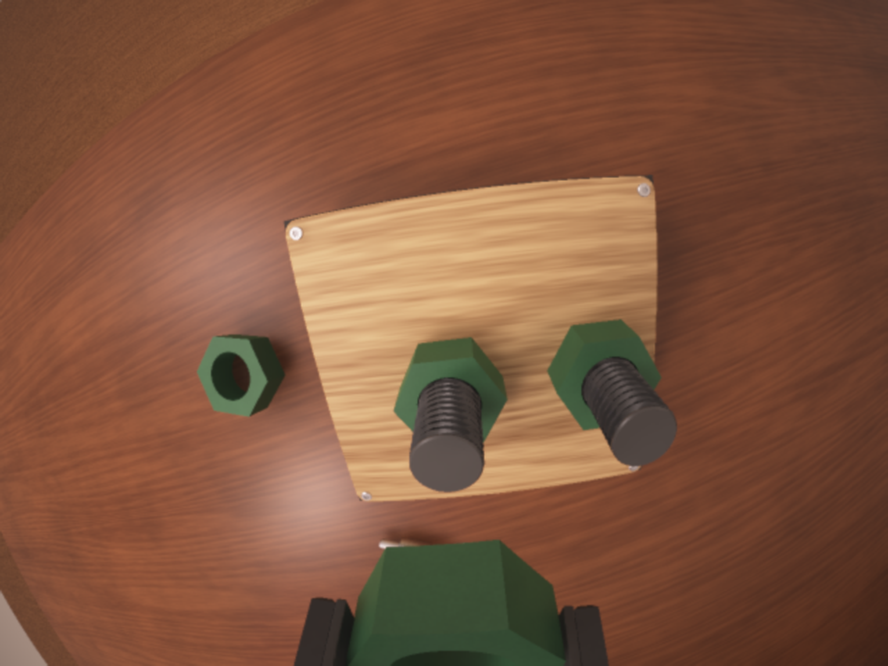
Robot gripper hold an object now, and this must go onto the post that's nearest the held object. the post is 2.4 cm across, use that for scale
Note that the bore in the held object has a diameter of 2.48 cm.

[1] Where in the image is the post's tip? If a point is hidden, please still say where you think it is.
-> [446, 466]

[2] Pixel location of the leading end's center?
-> [453, 594]

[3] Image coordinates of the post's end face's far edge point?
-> [445, 492]

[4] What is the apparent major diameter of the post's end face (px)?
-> 71 px

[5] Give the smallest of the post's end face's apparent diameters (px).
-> 54 px

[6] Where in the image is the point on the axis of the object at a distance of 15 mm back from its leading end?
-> [453, 651]

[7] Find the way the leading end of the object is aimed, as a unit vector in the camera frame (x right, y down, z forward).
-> [0.02, -0.35, 0.93]

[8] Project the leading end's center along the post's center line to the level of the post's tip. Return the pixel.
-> [456, 471]

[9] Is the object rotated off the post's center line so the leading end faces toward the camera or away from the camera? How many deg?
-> 0°

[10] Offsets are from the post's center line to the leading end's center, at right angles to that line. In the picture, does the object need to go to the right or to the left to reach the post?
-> It needs to go to the left.

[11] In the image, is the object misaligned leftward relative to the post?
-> No

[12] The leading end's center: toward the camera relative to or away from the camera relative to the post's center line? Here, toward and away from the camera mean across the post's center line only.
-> Away
